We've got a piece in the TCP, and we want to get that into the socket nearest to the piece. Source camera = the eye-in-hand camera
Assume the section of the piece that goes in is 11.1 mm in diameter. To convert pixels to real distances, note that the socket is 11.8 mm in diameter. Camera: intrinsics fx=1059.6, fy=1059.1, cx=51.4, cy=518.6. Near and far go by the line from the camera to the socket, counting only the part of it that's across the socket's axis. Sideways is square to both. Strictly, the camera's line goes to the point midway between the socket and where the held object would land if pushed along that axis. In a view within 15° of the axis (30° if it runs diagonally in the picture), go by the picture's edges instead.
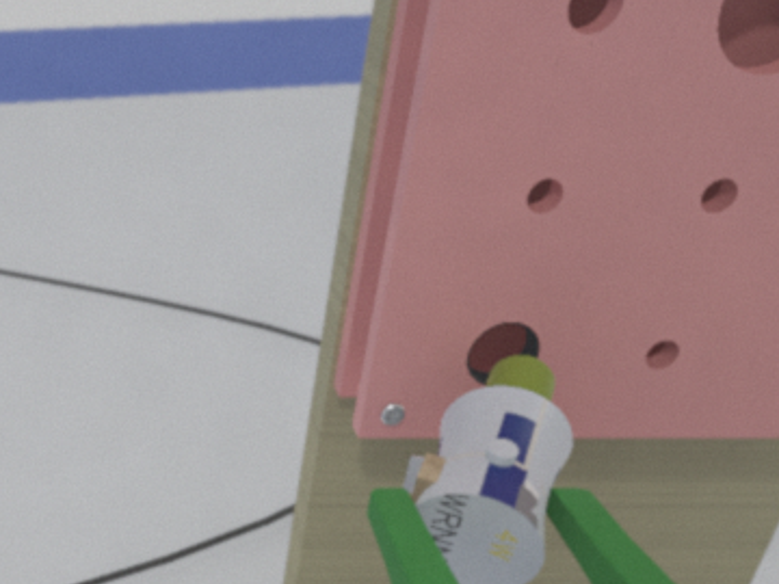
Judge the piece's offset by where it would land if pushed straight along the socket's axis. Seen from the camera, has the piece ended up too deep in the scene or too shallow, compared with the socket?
Too deep
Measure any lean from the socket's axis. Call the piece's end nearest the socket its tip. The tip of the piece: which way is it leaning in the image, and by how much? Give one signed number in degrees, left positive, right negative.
-28.0°
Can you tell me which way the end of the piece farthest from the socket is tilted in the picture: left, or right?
Left
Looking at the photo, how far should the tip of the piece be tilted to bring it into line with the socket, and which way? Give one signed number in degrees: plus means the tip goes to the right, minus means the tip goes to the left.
-28.0°
